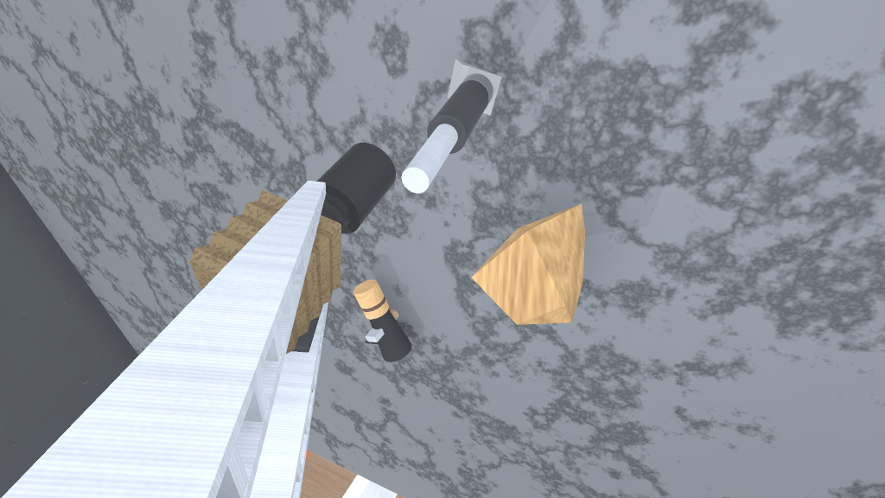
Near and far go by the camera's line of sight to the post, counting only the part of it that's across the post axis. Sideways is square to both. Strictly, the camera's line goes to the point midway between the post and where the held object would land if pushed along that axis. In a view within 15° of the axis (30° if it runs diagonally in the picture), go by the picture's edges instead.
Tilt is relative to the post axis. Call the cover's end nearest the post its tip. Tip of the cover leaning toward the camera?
Yes

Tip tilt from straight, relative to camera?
8° toward the camera.

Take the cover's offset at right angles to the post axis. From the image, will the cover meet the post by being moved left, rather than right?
No
